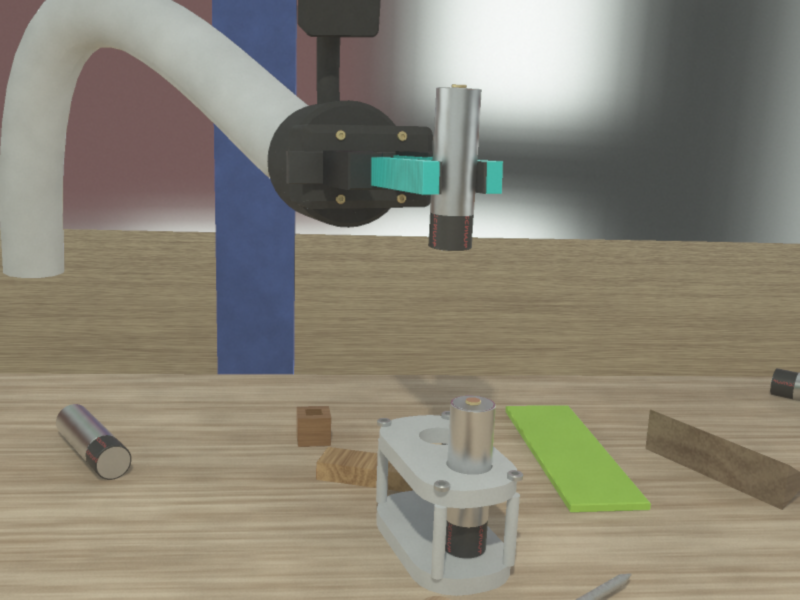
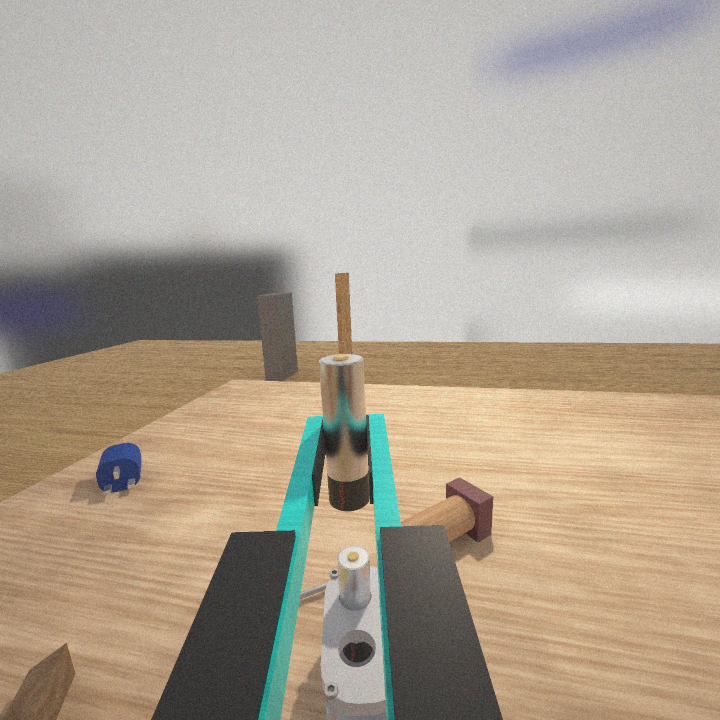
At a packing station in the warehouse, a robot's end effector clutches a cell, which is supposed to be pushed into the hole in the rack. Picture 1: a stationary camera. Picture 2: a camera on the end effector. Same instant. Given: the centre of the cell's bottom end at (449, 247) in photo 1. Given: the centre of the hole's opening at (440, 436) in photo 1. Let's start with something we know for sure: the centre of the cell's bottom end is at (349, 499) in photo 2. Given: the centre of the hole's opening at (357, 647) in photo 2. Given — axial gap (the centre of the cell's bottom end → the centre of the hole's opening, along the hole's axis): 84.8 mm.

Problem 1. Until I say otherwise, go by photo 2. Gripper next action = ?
It's lined up and straight, so slide it straight in.
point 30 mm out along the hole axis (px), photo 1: (443, 371)
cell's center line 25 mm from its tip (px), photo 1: (453, 187)
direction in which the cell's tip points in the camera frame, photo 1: [-0.04, 0.97, 0.24]
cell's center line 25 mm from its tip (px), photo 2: (346, 448)
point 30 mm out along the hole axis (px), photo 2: (354, 598)
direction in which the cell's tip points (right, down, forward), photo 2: [0.05, 0.97, 0.24]
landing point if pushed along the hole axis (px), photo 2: (357, 647)
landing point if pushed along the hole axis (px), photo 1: (440, 436)
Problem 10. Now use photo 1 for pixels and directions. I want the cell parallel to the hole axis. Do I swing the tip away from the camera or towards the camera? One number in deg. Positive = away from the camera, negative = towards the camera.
+0.5
